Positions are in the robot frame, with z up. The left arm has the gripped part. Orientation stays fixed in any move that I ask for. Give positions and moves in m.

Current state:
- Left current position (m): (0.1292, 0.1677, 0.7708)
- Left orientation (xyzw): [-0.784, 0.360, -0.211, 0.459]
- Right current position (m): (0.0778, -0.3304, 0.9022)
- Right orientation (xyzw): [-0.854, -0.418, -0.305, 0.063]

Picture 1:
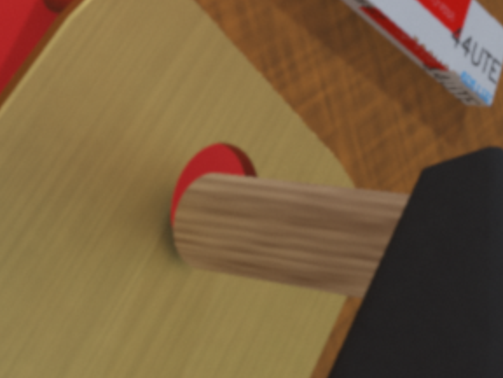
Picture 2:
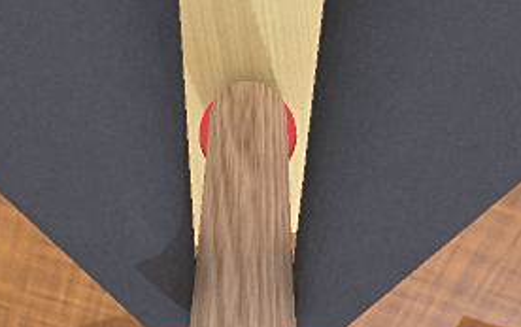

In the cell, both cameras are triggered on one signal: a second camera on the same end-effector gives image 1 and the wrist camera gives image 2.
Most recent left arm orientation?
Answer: [-0.784, 0.360, -0.211, 0.459]
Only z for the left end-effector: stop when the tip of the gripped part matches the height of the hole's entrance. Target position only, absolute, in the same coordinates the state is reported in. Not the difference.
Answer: (0.1292, 0.1677, 0.7698)
